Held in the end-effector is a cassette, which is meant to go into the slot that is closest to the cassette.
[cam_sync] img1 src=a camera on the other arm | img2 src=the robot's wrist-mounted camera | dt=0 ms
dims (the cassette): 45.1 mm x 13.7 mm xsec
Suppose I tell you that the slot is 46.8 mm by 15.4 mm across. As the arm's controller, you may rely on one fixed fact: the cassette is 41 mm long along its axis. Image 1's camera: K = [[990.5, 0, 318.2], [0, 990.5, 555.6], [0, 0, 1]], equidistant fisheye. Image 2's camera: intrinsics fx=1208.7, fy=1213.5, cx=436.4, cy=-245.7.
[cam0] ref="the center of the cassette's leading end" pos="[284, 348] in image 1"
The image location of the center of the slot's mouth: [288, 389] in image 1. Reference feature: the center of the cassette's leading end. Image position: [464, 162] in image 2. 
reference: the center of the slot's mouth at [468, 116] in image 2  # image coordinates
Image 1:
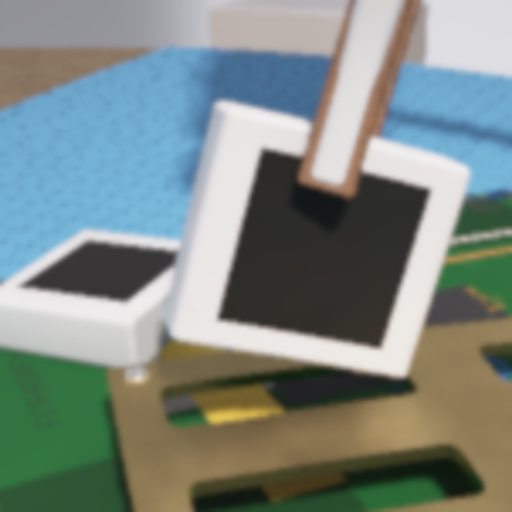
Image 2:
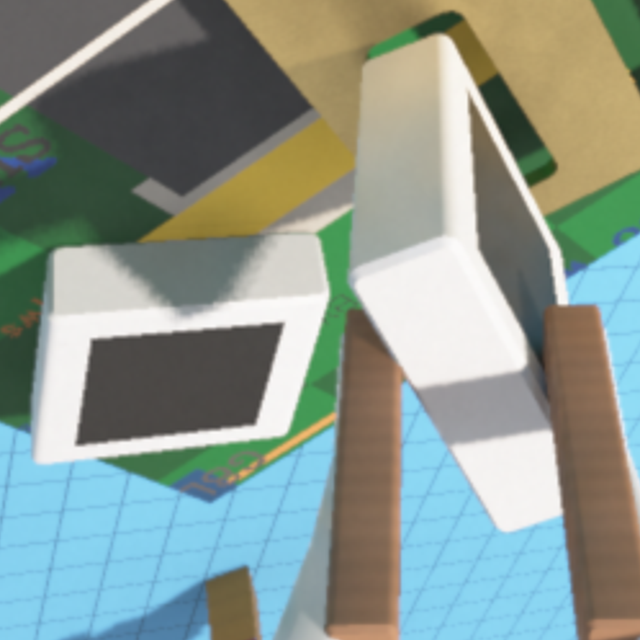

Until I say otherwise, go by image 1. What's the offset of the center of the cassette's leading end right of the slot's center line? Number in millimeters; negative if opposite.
-1
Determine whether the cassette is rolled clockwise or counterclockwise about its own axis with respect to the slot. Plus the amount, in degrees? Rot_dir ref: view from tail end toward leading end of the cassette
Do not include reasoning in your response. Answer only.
Clockwise, 1.1°
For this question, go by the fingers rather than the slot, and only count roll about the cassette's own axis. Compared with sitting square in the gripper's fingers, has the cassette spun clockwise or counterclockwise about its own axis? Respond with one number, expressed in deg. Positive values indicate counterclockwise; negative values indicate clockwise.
23.5
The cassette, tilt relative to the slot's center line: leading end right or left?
Left
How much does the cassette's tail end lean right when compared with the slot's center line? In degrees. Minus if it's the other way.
15.6
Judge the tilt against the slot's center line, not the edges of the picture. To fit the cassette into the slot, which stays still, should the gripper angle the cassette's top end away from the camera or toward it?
Angle the top end 10.4 degrees toward the camera.
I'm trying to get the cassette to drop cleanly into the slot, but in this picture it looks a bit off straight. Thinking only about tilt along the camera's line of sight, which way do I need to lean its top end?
Toward the camera
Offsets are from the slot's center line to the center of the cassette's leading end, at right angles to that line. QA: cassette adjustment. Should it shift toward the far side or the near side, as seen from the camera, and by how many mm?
Near side, 3 mm
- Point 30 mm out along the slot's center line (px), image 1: [286, 238]
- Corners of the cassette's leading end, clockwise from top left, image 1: [166, 319], [381, 356], [401, 379], [174, 340]
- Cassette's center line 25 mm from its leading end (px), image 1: [321, 219]
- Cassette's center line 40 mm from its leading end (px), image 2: [477, 390]
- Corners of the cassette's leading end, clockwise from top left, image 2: [366, 63], [442, 34], [556, 254], [484, 280]
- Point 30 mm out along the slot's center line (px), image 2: [527, 294]
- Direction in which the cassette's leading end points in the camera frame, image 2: [-0.02, -0.35, 0.94]
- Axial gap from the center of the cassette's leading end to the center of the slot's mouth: 7 mm
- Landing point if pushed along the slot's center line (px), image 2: [452, 124]
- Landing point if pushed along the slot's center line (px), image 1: [285, 382]
